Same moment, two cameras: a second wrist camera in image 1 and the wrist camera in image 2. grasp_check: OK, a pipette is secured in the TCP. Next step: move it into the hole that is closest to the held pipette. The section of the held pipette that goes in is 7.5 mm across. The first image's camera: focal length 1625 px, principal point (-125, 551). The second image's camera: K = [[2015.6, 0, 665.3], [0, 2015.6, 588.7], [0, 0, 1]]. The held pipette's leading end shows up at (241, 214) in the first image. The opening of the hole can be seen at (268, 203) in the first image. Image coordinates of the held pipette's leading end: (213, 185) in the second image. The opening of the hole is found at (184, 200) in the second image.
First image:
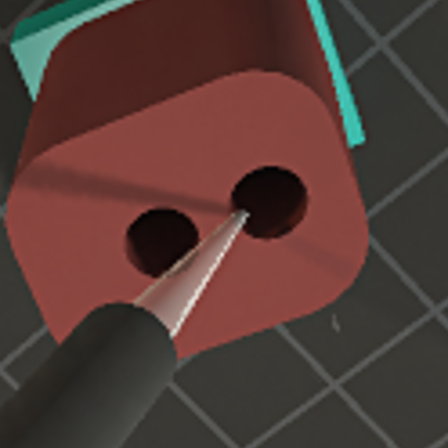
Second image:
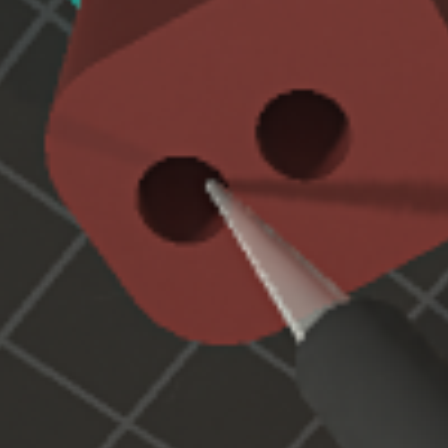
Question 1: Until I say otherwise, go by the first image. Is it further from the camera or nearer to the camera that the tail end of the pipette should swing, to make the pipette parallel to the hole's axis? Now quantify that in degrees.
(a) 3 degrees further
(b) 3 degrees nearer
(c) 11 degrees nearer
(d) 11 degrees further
a

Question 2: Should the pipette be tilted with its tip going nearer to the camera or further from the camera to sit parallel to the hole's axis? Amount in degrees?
Nearer, 3 degrees

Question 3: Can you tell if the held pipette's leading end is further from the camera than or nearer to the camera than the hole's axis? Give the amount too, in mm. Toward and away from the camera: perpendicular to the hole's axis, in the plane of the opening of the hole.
Further, 1 mm

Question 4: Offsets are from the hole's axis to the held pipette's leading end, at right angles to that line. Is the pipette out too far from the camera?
Yes

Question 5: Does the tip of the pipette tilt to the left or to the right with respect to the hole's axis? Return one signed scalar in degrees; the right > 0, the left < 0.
16

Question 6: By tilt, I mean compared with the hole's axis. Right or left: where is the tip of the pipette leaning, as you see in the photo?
right

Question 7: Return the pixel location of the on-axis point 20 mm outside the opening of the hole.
(274, 259)

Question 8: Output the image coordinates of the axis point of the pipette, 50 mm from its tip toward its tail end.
(121, 356)

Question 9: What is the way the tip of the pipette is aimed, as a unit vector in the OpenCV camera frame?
[0.44, -0.48, 0.76]

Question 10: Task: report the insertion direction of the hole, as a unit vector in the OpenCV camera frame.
[0.17, -0.53, 0.83]

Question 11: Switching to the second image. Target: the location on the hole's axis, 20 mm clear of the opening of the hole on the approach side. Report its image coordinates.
(177, 272)

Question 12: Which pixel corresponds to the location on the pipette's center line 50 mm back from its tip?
(362, 365)

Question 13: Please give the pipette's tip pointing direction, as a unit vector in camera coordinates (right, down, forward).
[-0.44, -0.48, 0.76]

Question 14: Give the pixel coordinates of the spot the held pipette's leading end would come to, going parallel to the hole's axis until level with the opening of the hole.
(213, 184)

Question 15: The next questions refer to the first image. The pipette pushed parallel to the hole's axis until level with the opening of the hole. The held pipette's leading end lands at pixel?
(241, 213)

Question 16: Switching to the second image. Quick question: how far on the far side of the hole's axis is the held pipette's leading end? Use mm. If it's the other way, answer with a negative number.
-2

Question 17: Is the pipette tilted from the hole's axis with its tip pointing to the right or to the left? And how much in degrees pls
Left, 17 degrees
